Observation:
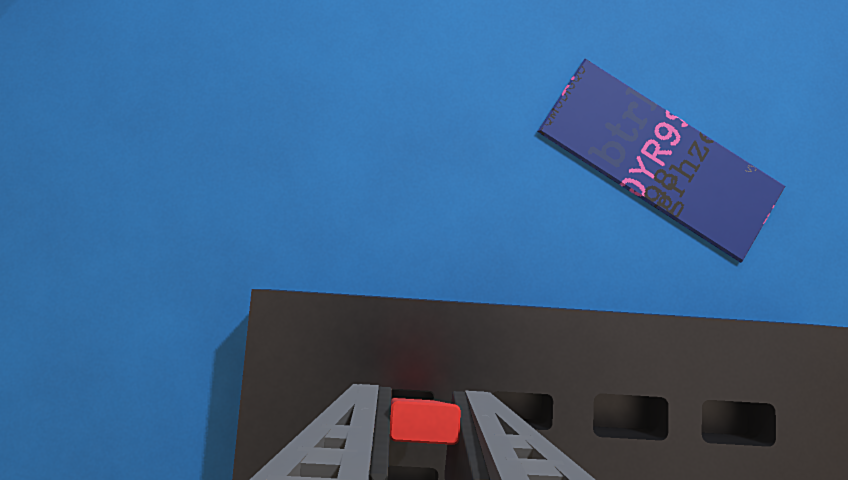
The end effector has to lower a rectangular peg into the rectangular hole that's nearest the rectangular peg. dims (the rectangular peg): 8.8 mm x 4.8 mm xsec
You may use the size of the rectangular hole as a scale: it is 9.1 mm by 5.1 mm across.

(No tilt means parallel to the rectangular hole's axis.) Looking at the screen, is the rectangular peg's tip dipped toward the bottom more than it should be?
Yes
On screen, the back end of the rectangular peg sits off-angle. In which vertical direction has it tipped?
Up
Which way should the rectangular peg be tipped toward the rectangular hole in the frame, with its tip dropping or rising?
rising
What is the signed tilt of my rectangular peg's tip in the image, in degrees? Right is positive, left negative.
-2°
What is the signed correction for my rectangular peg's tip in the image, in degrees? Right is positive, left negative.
2°
